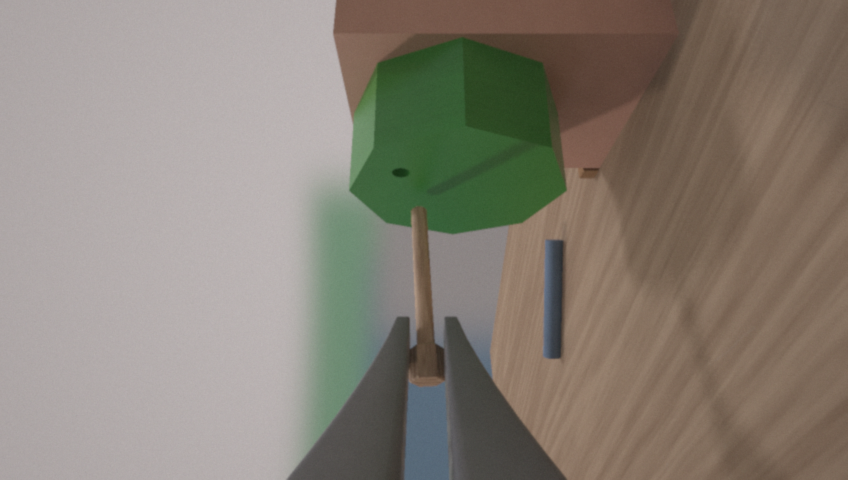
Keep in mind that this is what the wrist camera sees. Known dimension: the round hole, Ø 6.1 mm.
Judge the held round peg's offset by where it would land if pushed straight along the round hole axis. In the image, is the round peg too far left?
No

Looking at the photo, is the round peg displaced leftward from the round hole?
No

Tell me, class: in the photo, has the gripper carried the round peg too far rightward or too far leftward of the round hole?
It has carried it too far rightward.

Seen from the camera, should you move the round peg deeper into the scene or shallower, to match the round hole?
Shallower

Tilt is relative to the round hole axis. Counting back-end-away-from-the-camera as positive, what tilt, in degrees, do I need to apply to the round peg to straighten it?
10 degrees

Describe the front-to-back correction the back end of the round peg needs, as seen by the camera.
Leaning away from the camera

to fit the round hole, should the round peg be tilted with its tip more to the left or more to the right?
right
